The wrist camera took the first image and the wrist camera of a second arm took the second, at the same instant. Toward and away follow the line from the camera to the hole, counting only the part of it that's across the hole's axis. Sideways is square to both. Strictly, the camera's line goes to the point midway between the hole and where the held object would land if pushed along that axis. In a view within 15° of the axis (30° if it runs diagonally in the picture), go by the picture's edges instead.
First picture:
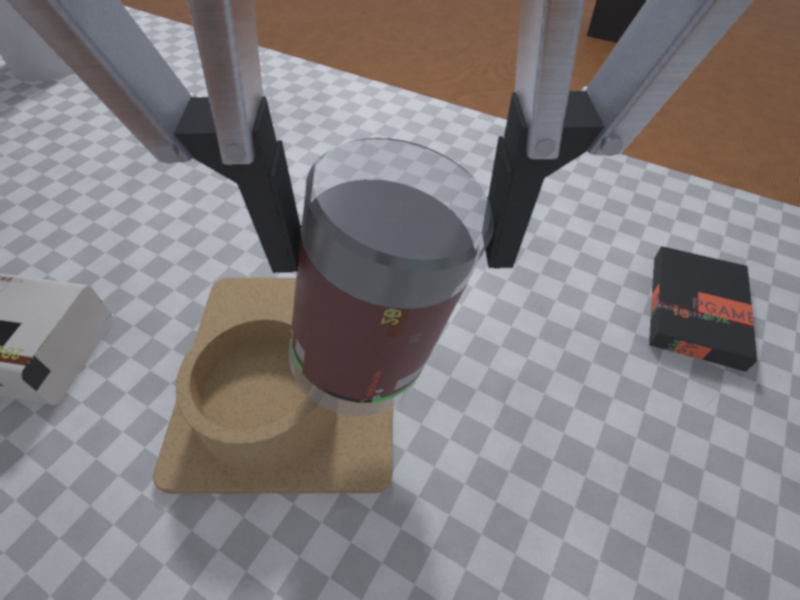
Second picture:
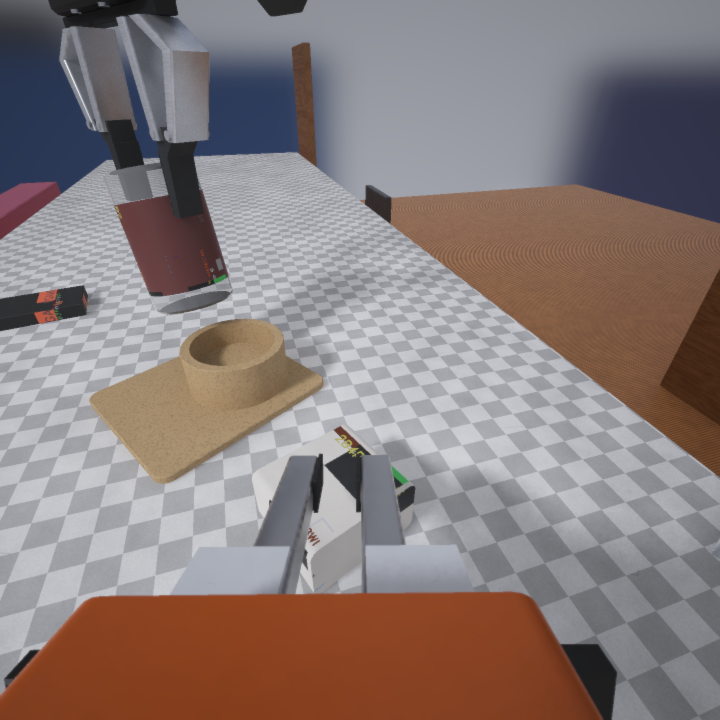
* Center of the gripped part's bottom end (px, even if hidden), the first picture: [355, 357]
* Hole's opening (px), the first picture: [254, 370]
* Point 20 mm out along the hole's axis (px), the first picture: [242, 344]
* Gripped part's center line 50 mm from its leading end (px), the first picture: [379, 277]
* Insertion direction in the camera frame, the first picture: [0.00, 0.62, 0.78]
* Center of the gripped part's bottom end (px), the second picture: [196, 301]
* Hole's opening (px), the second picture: [232, 342]
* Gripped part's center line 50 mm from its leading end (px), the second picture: [170, 228]
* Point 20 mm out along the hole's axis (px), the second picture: [227, 314]
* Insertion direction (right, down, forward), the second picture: [0.00, 0.83, 0.56]
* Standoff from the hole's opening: 14 mm
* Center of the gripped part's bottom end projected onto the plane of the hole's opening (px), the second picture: [200, 319]
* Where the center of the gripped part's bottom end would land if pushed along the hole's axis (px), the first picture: [357, 374]

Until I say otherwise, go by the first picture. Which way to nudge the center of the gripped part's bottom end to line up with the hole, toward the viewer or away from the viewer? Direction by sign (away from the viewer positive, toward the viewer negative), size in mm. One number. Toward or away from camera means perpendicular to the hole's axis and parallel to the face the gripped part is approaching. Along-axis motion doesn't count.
+18

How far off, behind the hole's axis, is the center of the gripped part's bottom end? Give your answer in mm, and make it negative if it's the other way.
-18

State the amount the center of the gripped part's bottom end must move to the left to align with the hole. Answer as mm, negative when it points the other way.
+40

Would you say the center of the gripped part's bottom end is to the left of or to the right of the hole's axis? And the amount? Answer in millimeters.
Right, 40 mm

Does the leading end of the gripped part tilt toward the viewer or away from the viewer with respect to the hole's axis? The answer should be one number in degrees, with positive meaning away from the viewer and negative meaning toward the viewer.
+4.8

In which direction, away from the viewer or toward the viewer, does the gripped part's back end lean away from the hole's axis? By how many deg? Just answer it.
Toward, 4.8°

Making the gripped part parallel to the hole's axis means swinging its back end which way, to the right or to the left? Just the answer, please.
Left

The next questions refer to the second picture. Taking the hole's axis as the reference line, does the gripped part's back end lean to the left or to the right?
Left

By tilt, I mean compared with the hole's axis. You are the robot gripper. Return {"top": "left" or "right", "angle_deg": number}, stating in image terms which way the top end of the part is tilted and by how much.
{"top": "left", "angle_deg": 5.6}
